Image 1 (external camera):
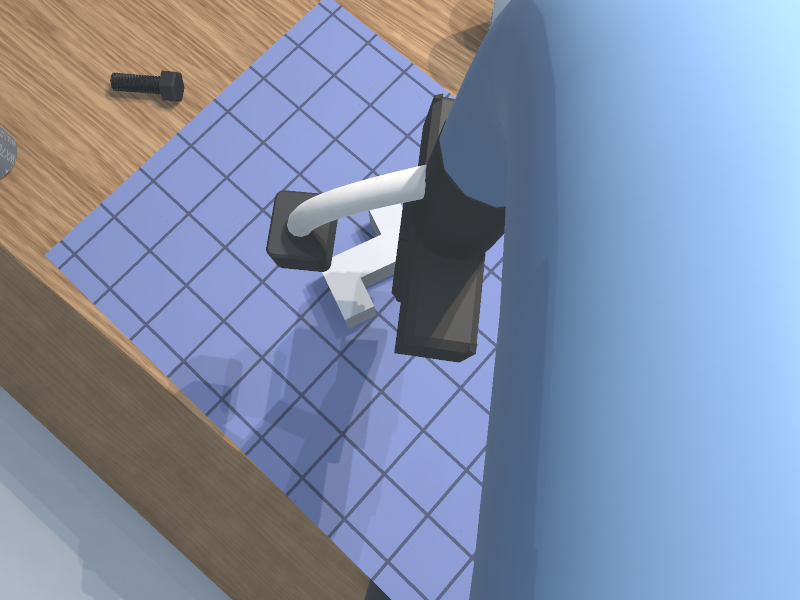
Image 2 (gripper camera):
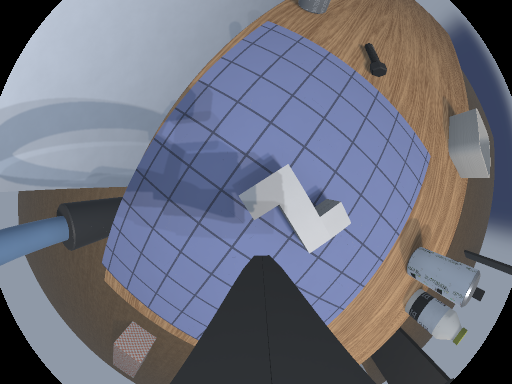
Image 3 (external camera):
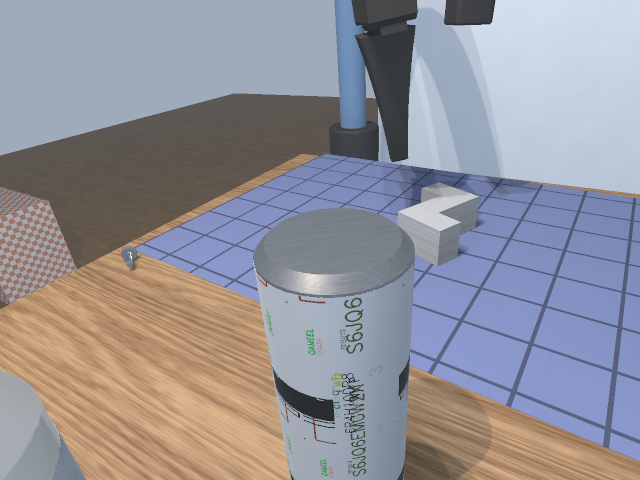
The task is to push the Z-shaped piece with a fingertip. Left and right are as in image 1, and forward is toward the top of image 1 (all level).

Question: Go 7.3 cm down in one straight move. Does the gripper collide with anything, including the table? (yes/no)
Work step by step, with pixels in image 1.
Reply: Path of the gripper's tip: (406, 292) to (406, 313)
Height above the table: 6.8 cm to -0.4 cm
After 6.8 cm, a finger hits the table at (414, 310).
Answer: yes
